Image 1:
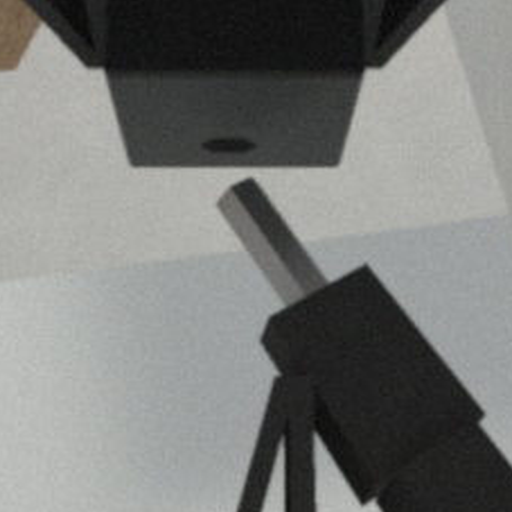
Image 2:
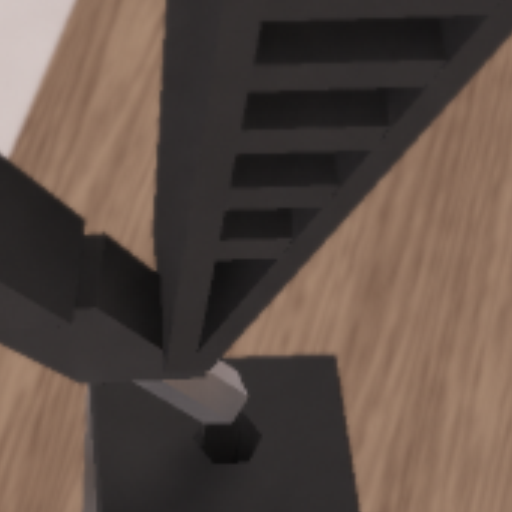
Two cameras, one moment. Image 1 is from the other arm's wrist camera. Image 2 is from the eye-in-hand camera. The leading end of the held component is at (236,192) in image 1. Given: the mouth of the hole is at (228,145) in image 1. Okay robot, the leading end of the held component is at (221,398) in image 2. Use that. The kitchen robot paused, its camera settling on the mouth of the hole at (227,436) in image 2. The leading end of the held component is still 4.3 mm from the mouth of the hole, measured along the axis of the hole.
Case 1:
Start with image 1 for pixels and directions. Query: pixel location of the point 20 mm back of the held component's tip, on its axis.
(359,368)

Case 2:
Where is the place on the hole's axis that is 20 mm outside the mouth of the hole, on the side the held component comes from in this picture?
(228,362)

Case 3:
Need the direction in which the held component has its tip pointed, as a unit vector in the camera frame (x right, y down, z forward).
[-0.54, -0.70, 0.46]

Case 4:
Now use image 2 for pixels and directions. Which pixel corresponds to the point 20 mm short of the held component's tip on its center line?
(96,320)

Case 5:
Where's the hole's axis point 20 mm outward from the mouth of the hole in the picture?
(251,298)

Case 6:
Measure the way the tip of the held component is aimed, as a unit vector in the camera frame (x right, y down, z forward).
[0.55, 0.31, 0.77]

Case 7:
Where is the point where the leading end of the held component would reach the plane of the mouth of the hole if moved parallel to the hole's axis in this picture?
(217,425)

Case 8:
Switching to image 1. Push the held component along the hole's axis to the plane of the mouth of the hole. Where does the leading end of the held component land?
(236,149)

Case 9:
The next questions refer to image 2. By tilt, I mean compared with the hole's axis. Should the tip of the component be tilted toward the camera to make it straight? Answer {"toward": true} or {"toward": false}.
{"toward": true}

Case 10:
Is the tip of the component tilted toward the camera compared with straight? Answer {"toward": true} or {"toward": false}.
{"toward": false}

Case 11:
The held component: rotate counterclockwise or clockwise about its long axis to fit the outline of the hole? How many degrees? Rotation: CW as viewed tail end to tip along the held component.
14.1° counterclockwise

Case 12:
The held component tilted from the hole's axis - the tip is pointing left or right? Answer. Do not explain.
Right
